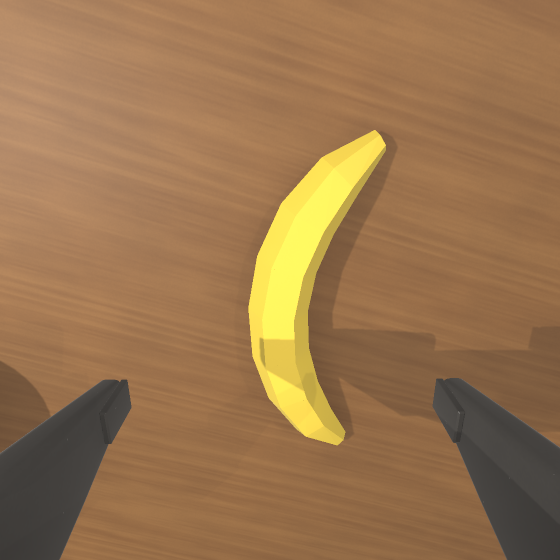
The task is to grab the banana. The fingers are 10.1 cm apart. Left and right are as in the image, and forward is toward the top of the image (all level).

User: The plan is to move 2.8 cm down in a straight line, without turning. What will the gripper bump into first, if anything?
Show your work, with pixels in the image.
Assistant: Path of the gripper's tip: (281, 392) to (281, 350)
Height above the table: 8.1 cm to 5.3 cm
Nothing is in the way.
Answer: Nothing
